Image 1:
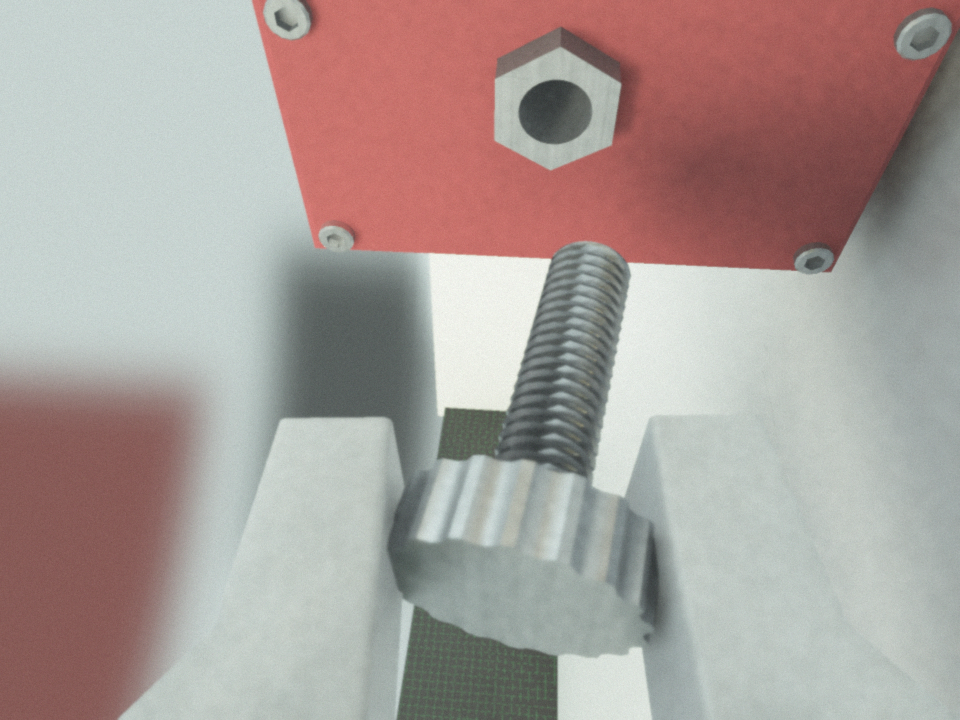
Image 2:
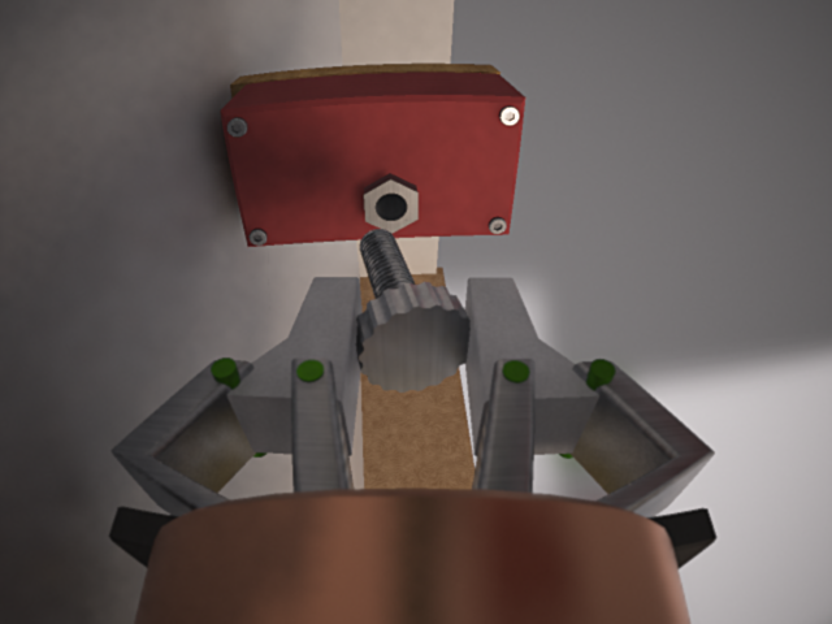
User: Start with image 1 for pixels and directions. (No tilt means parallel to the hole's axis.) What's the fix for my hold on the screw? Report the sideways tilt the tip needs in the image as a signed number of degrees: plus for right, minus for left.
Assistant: -10°

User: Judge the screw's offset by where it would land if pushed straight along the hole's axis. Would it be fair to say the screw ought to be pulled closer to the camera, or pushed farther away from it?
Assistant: pulled

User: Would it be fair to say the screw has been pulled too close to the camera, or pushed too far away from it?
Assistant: pushed

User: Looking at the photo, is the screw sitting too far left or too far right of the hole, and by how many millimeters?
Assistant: Too far right, 4.4 mm
